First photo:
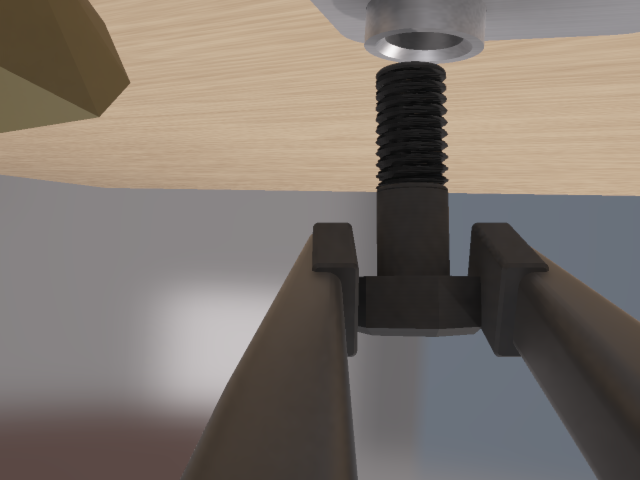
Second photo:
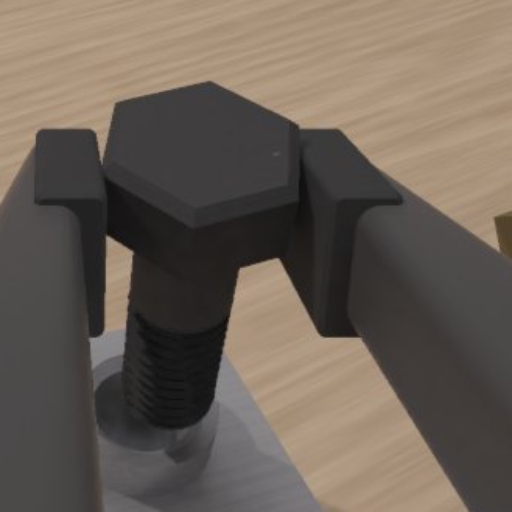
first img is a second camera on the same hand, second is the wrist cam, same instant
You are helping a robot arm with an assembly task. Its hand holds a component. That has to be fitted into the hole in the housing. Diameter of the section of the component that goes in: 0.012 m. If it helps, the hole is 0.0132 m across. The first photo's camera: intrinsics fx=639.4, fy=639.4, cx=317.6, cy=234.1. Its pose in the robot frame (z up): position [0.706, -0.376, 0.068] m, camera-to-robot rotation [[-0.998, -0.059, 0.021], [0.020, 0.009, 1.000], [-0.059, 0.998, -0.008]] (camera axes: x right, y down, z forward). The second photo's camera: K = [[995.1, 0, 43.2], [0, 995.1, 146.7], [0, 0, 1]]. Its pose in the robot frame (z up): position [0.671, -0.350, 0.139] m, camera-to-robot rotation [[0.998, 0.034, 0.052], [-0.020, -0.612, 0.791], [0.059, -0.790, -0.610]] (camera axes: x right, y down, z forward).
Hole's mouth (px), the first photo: (423, 47)
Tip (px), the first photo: (410, 72)
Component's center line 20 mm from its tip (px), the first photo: (412, 192)
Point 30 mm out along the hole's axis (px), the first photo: (413, 224)
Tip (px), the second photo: (166, 391)
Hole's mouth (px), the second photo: (142, 401)
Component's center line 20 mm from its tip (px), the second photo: (181, 290)
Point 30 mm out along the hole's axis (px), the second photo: (174, 232)
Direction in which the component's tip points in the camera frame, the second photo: [0.00, 0.74, 0.67]
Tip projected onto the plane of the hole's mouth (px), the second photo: (161, 416)
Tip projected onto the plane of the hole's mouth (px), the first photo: (412, 42)

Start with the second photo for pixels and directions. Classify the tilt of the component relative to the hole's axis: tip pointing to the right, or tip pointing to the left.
Right

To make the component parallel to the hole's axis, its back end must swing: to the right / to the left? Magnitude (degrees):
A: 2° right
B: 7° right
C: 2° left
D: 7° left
A

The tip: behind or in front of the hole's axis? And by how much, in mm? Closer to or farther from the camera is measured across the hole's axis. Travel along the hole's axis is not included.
In front, 1.7 mm

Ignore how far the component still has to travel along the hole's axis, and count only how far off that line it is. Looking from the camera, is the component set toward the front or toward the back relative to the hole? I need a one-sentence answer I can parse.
It is set toward the front.
